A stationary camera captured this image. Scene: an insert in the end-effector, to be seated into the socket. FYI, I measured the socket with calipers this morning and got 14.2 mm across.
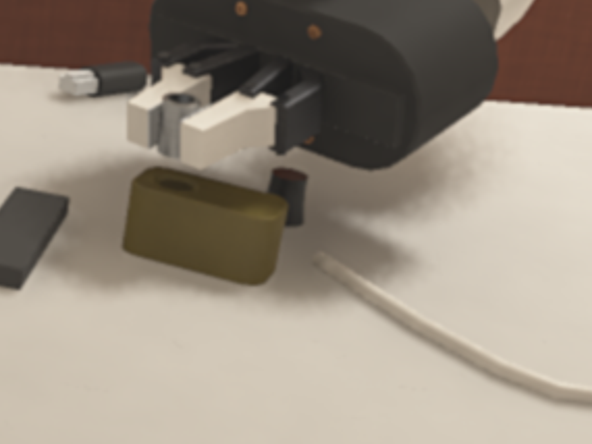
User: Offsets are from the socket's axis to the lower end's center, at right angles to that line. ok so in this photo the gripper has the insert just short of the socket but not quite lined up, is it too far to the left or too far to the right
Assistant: too far to the left
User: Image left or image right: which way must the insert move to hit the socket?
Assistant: Image right
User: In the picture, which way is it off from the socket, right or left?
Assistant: left
